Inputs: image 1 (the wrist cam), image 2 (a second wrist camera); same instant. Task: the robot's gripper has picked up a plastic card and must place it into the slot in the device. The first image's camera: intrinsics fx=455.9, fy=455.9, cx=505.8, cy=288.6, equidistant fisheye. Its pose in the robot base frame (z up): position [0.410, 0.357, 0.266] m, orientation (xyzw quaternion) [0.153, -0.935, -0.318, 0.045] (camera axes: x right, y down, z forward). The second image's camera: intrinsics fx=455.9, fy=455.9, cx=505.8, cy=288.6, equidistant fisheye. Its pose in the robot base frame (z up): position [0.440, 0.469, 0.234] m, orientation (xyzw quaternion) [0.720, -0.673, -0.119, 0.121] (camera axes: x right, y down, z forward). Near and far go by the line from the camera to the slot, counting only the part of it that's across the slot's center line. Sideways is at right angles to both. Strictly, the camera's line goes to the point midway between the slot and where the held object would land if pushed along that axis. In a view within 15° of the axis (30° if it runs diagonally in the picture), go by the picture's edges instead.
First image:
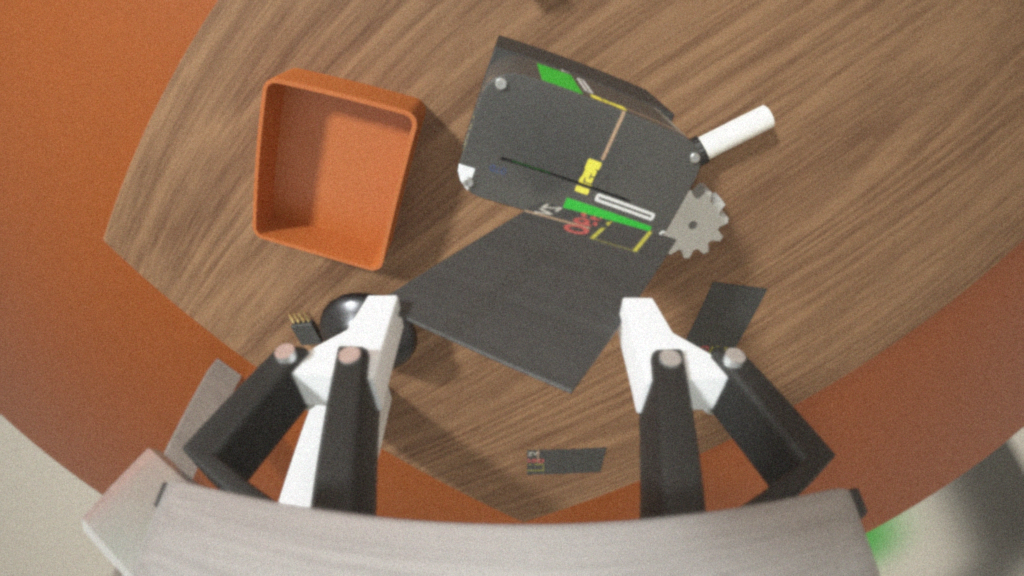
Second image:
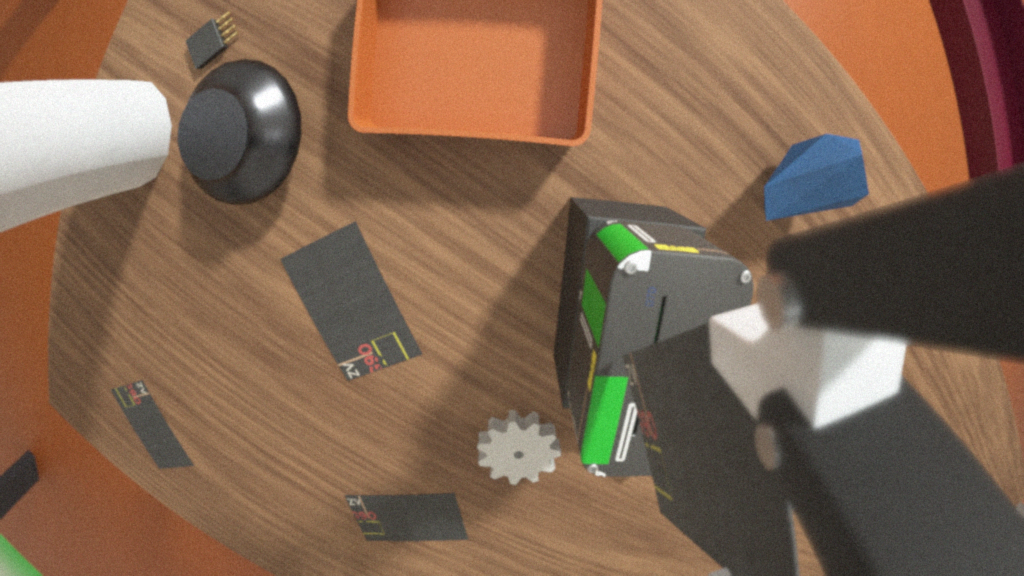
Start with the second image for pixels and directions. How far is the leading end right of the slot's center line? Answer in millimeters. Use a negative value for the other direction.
-10.4
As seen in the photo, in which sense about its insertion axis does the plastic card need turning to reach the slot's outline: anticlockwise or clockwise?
clockwise
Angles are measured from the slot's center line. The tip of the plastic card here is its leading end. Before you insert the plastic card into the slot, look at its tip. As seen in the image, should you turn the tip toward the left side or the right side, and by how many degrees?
The right side, 13 degrees
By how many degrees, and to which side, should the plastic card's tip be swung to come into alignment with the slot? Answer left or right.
13 degrees, right
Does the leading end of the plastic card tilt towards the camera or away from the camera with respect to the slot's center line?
away
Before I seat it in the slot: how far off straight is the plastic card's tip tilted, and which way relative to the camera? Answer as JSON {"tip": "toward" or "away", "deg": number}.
{"tip": "away", "deg": 30}
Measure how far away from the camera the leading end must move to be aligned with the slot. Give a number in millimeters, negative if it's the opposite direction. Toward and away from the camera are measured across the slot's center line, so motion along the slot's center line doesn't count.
-10.2
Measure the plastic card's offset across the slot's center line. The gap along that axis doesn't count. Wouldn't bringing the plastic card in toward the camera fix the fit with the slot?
Yes
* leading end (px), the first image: (605, 219)
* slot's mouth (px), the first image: (568, 180)
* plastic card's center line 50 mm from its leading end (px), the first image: (539, 276)
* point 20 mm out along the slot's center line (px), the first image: (574, 203)
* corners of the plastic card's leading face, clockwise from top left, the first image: (543, 202), (672, 237), (672, 240), (543, 204)
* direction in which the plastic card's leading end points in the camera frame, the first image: [0.54, -0.43, 0.72]
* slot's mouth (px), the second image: (649, 371)
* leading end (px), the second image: (643, 435)
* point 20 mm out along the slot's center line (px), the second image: (666, 404)
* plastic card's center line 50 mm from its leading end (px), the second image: (700, 456)
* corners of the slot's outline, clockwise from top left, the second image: (662, 299), (666, 299), (635, 433), (632, 433)
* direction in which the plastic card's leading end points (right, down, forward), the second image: [0.05, 0.22, 0.97]
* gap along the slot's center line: 17.1 mm
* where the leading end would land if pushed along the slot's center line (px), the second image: (631, 406)
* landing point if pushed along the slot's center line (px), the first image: (598, 198)
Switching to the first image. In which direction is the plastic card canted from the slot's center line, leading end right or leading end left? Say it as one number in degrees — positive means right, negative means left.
27
